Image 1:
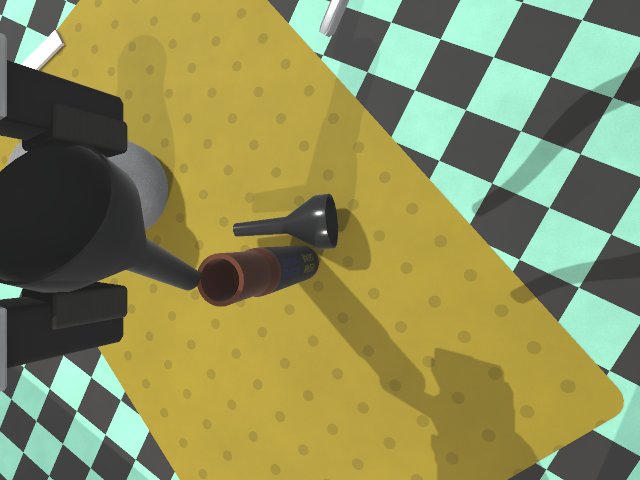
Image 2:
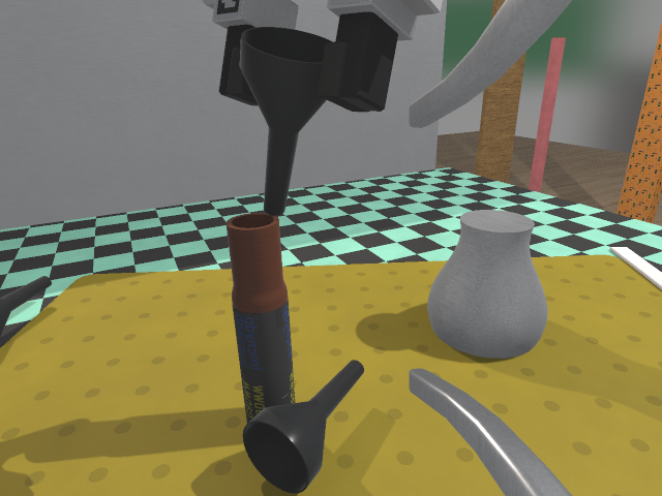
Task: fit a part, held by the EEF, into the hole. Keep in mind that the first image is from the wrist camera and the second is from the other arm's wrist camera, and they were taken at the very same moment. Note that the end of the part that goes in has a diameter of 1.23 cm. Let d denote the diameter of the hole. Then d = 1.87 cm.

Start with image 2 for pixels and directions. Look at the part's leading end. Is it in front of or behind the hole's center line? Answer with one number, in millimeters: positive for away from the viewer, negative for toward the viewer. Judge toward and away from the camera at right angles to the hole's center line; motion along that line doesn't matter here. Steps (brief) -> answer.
Image 2: tip at [274, 209], hole at [252, 220]
Image 1: tip at [189, 279], hole at [219, 279]
Let g be the gap along the axis, d the offset away from image 2's camera, and s the offset to the right in image 2
s ≈ 10.0 mm
In image 2 it looks 4.6 mm out along the axis: 0.95 g + 0.32 d - 0.01 s = 4.6
In image 1 it looks -3.0 mm across the axis (down is positive): 0.57 d - 0.82 s = -3.0
Solving: g = 1.9 mm, d = 9.1 mm
So: +9.1
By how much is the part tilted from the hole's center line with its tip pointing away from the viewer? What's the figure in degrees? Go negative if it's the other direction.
+19
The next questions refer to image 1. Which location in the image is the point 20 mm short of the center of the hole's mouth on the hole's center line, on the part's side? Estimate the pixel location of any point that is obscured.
[190, 286]
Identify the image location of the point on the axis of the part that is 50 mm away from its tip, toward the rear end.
[108, 239]
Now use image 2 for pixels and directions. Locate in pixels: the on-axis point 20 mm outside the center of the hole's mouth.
[248, 176]
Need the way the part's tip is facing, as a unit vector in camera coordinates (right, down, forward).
[-0.19, 0.75, 0.63]
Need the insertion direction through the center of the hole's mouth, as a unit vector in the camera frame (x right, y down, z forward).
[0.02, 0.92, 0.38]
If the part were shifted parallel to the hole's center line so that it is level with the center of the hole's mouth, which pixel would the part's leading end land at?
[274, 213]
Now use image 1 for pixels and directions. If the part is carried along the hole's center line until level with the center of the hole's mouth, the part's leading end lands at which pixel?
[192, 278]
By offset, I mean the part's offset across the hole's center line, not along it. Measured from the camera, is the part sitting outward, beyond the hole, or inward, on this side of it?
Outward
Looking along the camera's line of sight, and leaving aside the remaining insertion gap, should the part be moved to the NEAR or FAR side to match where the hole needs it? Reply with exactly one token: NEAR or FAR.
NEAR
